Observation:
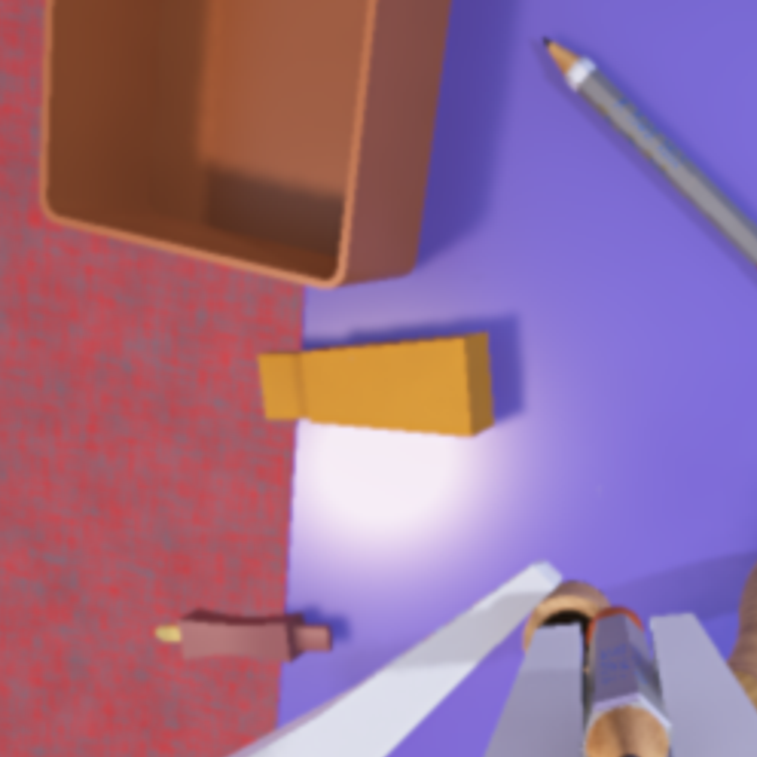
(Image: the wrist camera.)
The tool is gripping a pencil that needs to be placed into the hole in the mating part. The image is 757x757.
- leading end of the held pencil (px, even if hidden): [615, 632]
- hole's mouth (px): [569, 641]
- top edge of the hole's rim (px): [568, 609]
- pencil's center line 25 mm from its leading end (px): [617, 650]
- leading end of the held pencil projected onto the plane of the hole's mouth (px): [615, 632]

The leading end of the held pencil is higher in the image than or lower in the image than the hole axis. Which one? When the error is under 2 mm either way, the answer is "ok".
ok

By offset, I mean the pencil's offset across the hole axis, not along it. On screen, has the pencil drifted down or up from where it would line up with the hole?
Up

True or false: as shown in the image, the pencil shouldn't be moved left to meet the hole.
False
